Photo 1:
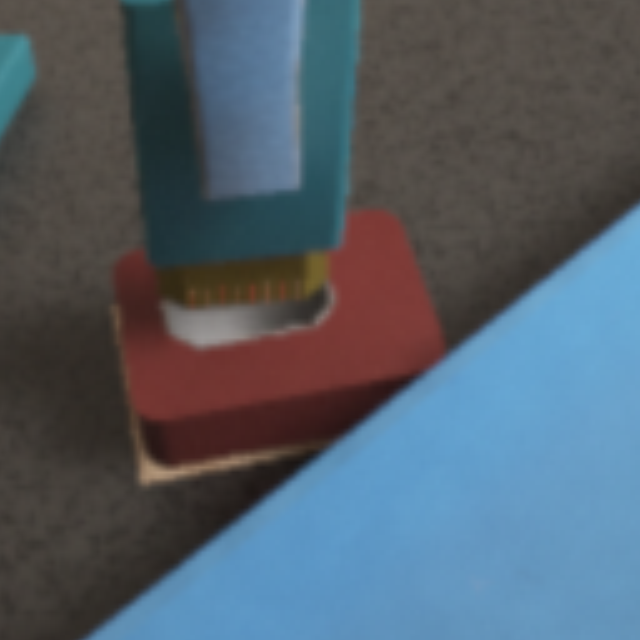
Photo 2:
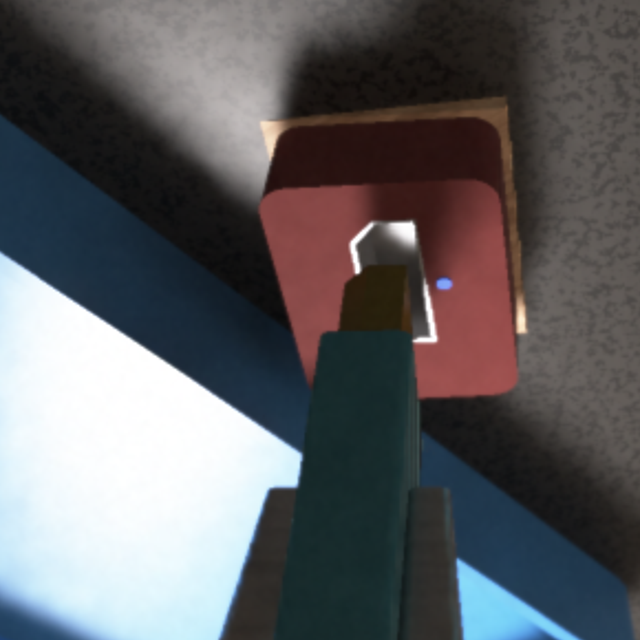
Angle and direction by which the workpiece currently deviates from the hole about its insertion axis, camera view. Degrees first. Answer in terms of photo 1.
4.0° clockwise

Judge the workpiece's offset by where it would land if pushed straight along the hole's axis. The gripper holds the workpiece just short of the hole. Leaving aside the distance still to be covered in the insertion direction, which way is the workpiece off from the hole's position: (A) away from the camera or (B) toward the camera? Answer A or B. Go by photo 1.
B

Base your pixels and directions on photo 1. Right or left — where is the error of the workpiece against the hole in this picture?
Left

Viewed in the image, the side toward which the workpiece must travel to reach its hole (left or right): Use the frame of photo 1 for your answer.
Right

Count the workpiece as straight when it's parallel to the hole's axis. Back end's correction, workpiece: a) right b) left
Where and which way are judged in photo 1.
b

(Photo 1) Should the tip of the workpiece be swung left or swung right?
It should be swung right.
